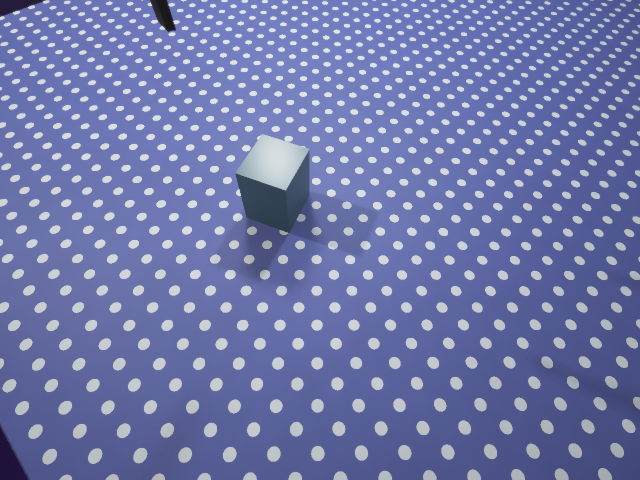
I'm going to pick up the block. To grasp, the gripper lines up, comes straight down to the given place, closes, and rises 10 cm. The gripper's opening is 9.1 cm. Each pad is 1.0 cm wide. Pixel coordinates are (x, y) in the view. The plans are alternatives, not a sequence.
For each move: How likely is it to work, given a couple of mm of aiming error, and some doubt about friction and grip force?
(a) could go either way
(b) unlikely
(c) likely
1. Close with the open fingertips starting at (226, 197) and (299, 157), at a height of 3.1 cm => b
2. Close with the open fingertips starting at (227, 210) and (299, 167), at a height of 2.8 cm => c
